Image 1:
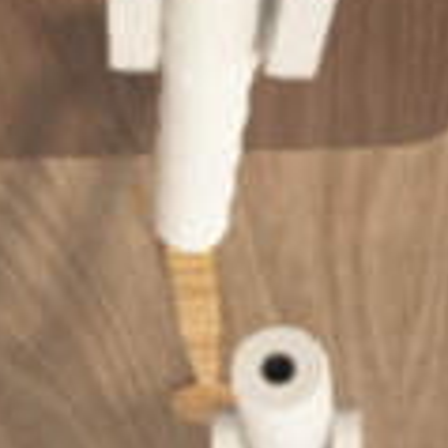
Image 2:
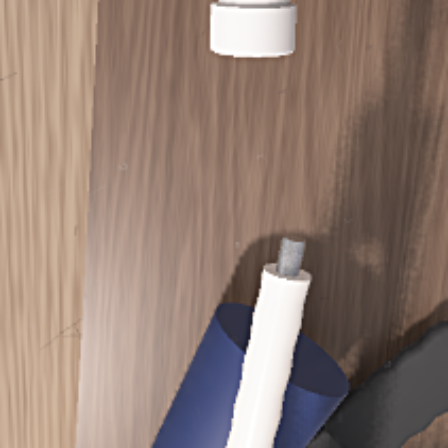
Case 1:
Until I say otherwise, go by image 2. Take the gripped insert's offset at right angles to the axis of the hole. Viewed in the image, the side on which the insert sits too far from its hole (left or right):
Right

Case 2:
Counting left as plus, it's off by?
-7.1 mm

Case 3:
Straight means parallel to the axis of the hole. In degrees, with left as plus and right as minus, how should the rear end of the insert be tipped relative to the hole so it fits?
-9.6°

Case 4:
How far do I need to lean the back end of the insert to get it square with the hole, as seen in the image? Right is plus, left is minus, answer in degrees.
9.6°

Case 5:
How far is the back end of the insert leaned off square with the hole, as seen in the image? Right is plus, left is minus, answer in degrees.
-9.6°

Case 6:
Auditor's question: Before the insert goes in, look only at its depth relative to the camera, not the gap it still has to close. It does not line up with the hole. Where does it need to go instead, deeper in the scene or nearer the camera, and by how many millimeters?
Nearer the camera, 3.8 mm

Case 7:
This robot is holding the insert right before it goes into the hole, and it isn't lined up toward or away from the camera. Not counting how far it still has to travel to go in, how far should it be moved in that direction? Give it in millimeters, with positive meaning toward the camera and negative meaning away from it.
+3.8 mm

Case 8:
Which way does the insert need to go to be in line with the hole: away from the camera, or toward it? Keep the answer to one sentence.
It needs to go toward the camera.

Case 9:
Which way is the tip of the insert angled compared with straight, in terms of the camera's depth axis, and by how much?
Away from the camera, 4.7°

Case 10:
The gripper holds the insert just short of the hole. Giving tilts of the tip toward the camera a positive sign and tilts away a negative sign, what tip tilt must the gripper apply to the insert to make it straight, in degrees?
+4.7°

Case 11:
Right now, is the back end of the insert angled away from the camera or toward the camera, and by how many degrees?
Toward the camera, 4.7 degrees
